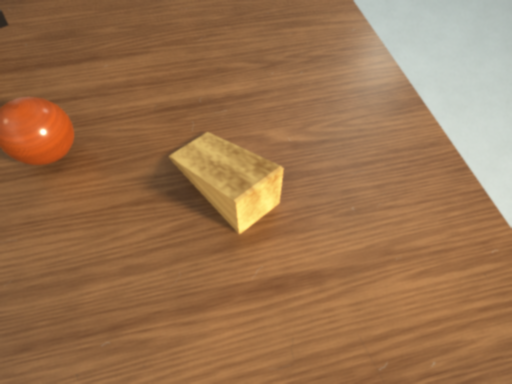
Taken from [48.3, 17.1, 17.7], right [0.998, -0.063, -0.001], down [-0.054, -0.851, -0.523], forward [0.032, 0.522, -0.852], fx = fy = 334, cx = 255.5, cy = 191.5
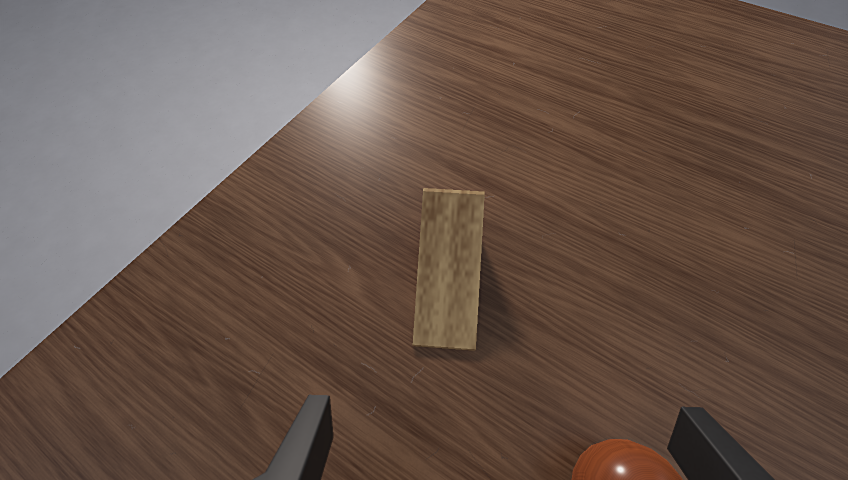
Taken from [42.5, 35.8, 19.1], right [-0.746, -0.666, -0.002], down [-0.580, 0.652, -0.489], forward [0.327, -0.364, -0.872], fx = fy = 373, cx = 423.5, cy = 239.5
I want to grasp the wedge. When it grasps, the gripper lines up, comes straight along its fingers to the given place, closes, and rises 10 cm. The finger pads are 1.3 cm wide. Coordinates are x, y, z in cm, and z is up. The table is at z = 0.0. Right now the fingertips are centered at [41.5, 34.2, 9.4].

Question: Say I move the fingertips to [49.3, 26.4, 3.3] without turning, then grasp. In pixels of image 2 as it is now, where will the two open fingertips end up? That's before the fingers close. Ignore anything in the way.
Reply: [372, 193] and [525, 197]

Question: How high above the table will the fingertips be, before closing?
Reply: 3.3 cm

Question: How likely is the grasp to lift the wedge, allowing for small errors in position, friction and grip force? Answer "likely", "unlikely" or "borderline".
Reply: likely
